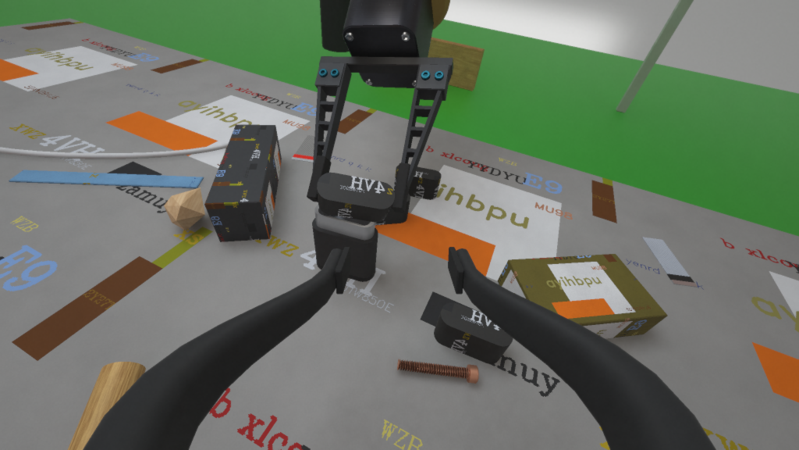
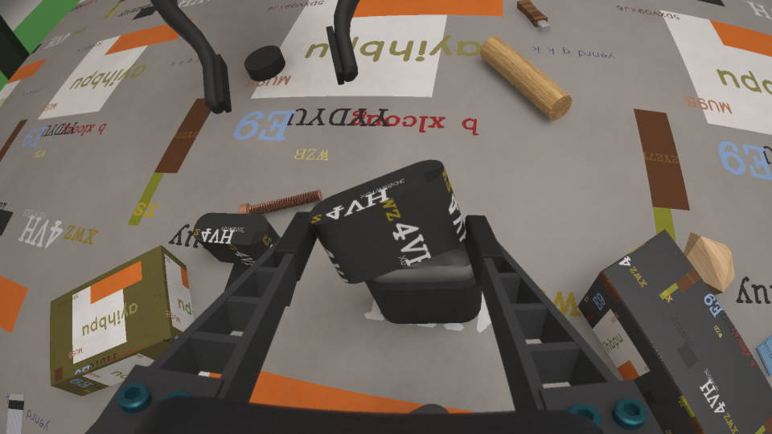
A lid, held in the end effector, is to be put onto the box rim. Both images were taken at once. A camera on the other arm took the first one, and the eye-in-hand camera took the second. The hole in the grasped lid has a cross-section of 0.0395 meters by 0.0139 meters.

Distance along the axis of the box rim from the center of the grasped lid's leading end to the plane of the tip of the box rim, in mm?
5.7 mm

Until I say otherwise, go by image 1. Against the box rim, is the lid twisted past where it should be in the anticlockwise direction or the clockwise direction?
anticlockwise

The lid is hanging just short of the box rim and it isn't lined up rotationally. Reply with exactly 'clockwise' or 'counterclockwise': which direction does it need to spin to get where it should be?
clockwise

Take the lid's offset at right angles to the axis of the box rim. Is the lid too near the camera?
No

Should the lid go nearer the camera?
Yes

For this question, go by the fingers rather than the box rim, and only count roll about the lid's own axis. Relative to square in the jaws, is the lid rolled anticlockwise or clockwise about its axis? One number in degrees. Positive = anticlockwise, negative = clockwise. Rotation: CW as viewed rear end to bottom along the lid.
6.0

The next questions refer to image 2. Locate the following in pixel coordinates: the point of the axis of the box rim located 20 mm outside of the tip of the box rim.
[411, 219]

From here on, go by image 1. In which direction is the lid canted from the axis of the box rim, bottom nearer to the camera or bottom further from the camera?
further

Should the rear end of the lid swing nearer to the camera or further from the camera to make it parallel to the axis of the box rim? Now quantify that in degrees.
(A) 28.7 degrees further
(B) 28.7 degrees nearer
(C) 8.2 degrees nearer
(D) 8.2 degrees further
A

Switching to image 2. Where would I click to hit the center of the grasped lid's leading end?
[402, 252]

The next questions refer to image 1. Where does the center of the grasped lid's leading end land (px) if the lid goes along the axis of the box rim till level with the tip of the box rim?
[353, 213]

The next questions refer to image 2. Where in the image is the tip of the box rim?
[418, 251]

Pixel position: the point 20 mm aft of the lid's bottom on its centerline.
[378, 199]

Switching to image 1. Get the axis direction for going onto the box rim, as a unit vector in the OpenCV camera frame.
[-0.10, 0.72, 0.68]

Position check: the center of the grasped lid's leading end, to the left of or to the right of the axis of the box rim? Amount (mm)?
right, 5.4 mm

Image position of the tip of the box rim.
[344, 214]

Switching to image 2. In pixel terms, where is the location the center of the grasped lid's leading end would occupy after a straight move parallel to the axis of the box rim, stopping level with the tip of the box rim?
[404, 260]

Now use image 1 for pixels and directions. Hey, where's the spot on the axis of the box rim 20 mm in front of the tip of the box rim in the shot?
[344, 188]

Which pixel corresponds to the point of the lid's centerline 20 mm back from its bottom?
[356, 192]

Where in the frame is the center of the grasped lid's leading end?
[353, 206]

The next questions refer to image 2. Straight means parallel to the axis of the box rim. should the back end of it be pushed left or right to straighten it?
right

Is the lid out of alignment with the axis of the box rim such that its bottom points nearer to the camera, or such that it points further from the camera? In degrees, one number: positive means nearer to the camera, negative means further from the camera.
27.9

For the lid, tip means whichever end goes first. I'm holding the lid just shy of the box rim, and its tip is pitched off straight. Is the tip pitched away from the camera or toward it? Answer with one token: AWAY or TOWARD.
TOWARD
